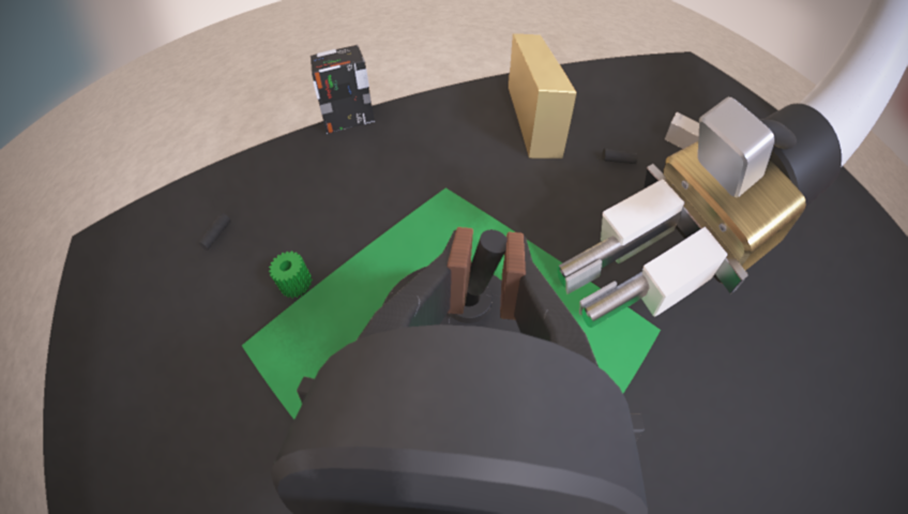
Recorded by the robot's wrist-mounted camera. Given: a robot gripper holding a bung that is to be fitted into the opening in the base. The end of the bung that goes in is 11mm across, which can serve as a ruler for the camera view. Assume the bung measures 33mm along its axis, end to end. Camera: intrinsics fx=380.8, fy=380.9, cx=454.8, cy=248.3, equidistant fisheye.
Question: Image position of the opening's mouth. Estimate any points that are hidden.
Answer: (468, 296)

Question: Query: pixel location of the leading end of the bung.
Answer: (474, 286)

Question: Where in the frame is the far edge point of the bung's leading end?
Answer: (475, 277)

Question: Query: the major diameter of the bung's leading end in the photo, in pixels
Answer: 22

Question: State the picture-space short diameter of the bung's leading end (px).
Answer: 18

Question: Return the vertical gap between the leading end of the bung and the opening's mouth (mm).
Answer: 20

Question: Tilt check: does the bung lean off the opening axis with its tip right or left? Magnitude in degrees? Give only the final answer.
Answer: 12° left

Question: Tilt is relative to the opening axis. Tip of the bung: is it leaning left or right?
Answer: Left.

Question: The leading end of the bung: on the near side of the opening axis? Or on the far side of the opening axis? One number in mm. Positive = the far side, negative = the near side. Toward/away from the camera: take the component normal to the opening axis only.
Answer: -6

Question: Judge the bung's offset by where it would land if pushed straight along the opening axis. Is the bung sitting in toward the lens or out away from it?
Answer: in

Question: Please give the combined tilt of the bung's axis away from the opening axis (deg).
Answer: 12
